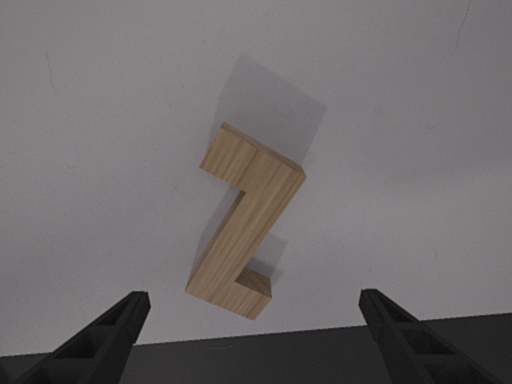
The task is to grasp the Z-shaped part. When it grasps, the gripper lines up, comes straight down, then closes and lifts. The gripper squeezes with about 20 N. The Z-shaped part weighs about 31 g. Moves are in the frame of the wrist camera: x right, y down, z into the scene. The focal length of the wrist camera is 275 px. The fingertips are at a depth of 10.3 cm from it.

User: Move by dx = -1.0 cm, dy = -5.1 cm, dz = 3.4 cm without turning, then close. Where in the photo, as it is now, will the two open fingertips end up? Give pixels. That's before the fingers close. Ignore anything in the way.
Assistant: (155, 168) and (312, 167)

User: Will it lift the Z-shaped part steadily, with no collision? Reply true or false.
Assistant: true

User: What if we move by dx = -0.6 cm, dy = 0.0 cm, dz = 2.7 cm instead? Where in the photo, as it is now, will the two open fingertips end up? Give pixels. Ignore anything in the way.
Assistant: (159, 276) and (324, 274)

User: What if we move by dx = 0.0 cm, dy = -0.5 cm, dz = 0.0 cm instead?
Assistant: (150, 285) and (359, 283)
